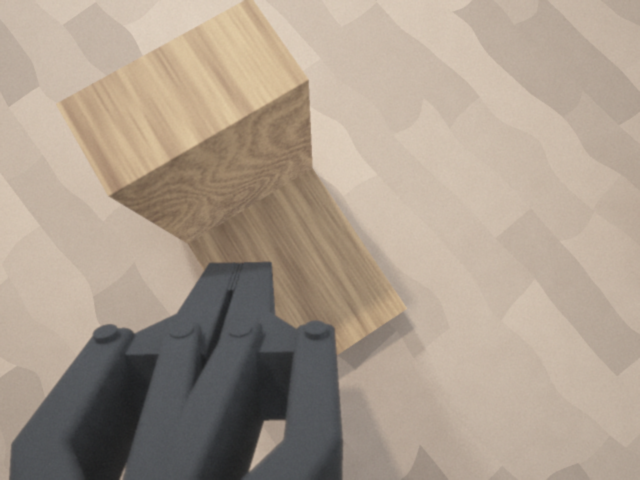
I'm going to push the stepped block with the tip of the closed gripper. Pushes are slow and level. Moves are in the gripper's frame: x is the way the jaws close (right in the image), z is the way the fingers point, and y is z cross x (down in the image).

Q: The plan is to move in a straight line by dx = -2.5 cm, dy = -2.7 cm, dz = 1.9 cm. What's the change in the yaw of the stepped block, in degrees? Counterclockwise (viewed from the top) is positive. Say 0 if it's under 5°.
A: -23
